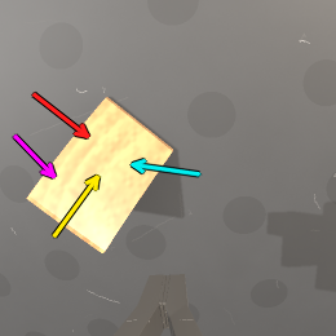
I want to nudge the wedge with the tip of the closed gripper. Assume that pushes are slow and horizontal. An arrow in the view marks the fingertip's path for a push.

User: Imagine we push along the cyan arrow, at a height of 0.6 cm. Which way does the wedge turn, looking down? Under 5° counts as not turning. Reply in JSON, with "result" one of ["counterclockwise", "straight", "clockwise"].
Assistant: {"result": "counterclockwise"}
